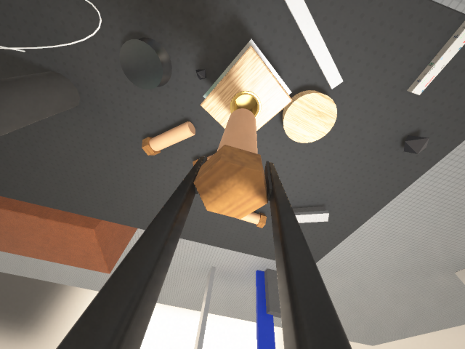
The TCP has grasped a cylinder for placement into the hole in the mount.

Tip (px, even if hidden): (242, 122)
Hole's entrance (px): (245, 107)
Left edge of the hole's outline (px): (233, 106)
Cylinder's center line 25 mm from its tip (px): (240, 130)
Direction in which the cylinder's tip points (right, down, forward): [0.09, -0.56, 0.82]
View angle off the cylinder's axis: 18°
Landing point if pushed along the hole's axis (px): (243, 111)
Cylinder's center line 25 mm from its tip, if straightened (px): (240, 131)

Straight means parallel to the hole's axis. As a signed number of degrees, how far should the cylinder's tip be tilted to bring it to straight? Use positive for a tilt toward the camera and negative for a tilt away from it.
+2°

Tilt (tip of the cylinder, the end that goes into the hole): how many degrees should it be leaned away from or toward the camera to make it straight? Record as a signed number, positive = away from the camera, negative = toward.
-2°

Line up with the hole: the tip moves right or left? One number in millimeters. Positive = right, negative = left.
1.7

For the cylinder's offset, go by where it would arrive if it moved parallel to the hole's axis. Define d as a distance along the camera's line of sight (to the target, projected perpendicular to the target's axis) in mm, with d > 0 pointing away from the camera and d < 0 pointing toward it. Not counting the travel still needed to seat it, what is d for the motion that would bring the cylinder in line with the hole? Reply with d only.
-4.0

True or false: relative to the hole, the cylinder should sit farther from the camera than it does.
False
